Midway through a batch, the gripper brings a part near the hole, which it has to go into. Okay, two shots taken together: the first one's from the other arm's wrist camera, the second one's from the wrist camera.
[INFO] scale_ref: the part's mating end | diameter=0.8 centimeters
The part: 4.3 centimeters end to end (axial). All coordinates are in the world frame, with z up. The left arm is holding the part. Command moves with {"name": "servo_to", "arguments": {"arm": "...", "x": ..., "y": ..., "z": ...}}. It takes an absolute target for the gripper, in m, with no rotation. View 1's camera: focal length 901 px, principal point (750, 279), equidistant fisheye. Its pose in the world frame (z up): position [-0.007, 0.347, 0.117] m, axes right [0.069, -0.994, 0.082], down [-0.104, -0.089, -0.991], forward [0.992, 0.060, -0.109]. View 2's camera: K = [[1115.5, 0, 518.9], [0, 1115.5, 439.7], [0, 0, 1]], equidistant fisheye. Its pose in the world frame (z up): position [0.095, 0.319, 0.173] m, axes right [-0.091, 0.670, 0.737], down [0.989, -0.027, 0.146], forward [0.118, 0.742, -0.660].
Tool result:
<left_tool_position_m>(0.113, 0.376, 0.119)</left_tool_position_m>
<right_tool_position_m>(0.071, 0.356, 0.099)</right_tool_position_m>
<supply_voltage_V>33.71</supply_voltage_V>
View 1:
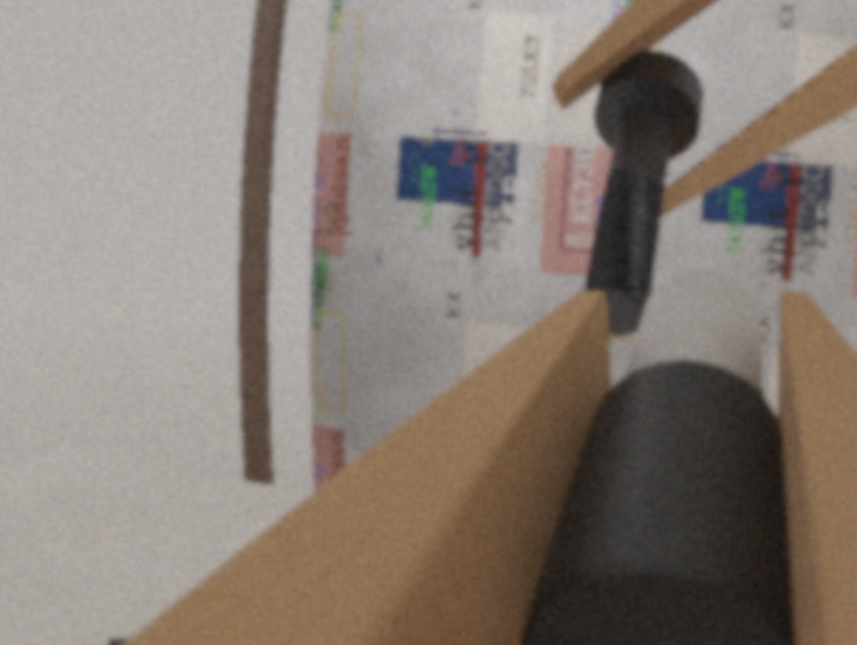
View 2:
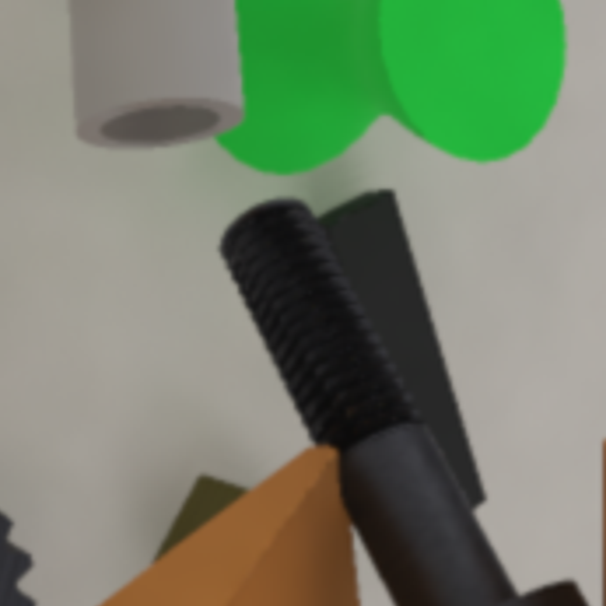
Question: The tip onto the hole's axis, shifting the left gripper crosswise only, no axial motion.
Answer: {"name": "servo_to", "arguments": {"arm": "left", "x": 0.113, "y": 0.366, "z": 0.122}}
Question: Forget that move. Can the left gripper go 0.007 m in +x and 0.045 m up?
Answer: {"name": "servo_to", "arguments": {"arm": "left", "x": 0.120, "y": 0.376, "z": 0.164}}
